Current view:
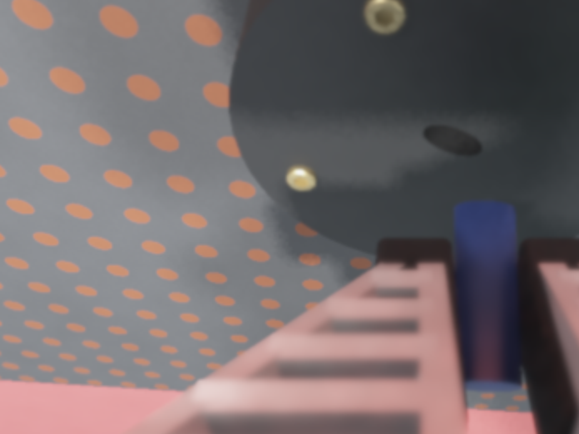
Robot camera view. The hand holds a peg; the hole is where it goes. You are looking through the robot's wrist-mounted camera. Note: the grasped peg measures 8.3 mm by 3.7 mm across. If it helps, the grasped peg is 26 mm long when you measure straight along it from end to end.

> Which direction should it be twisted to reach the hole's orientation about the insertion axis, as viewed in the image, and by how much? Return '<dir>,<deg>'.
clockwise,26
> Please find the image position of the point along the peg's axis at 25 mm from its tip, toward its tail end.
[487, 381]
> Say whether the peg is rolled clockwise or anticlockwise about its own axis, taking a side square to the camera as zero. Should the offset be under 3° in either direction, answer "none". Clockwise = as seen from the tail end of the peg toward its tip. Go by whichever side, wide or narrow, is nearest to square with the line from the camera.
Clockwise
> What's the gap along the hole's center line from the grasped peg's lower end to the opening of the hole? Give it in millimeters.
10.7 mm
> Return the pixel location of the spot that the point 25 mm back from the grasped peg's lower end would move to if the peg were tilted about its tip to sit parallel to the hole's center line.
[490, 378]
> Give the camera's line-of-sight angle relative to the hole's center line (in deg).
46°
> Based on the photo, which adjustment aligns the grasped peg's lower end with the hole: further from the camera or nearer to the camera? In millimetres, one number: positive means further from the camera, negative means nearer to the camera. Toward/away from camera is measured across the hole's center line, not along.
-2.2
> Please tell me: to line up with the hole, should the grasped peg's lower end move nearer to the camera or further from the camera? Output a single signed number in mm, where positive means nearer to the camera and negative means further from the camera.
+2.2
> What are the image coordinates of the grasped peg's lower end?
[484, 208]
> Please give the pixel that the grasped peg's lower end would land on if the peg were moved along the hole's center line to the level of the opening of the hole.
[482, 150]
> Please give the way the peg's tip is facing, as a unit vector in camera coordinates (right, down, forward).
[0.04, -0.90, 0.44]
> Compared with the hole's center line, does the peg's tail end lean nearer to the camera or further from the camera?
Further
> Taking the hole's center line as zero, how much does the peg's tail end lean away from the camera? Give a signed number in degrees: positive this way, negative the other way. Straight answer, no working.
+2
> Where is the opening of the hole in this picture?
[453, 140]
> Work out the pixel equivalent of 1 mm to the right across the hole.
7.0
